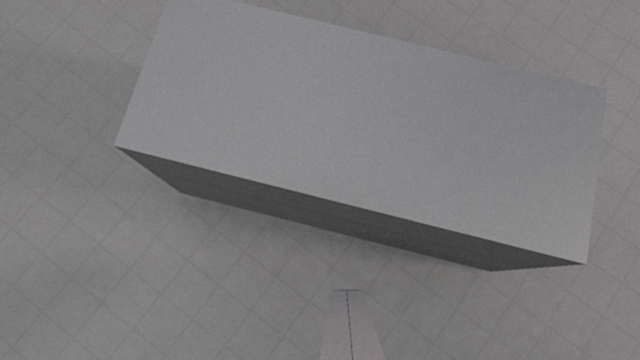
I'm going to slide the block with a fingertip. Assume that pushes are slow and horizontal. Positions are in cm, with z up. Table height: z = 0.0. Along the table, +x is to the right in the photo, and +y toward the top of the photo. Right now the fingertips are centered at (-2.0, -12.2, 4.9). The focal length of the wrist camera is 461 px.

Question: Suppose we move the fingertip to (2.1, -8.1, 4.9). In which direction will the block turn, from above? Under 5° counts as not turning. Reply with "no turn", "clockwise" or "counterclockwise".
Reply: counterclockwise

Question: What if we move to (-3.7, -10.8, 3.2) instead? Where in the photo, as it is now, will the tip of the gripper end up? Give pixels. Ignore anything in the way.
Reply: (288, 254)
